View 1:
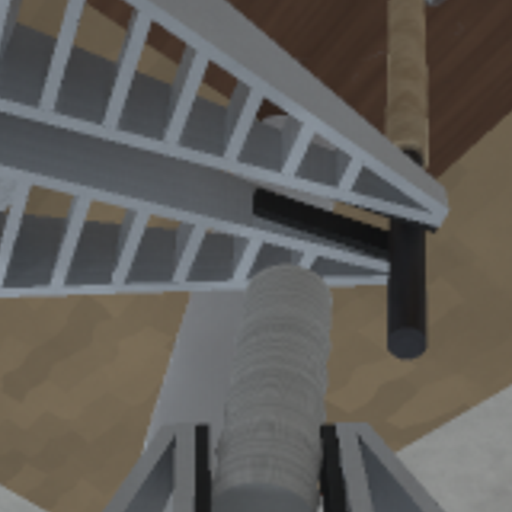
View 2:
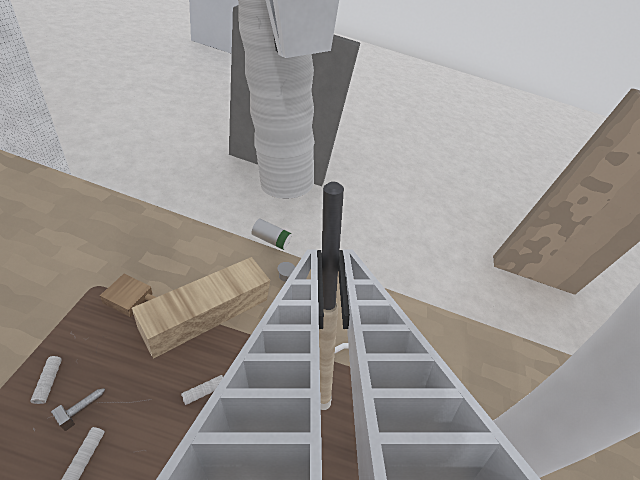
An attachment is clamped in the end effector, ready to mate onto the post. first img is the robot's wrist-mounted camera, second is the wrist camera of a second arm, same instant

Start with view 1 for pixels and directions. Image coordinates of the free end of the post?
[406, 348]
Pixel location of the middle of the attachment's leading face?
[288, 299]
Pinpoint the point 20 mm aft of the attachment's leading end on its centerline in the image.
[276, 398]
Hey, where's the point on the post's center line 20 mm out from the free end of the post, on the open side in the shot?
[407, 438]
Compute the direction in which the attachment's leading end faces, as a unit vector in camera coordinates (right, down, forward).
[0.13, -0.63, 0.77]
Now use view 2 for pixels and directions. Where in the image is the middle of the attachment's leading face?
[287, 184]
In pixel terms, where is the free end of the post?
[333, 185]
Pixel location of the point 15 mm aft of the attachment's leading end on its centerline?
[282, 116]
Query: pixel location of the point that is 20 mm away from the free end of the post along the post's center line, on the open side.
[336, 119]
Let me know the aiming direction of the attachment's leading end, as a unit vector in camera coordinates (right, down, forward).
[0.01, 0.74, 0.68]
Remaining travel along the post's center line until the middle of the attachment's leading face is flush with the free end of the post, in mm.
15.7 mm
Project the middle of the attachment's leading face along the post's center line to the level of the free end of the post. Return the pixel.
[290, 237]
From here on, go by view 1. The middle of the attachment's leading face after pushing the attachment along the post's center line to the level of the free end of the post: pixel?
[297, 235]
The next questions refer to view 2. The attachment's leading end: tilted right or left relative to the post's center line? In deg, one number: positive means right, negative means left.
1
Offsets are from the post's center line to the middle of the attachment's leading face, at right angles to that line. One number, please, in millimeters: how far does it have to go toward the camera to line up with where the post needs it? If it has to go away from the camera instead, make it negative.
-22.6 mm
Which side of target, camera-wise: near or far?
Near.
